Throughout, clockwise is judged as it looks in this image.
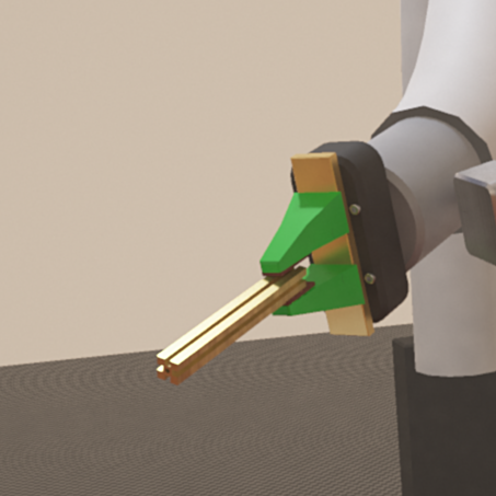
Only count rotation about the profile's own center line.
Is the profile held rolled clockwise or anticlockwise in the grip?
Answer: clockwise
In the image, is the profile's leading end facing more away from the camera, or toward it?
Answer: toward
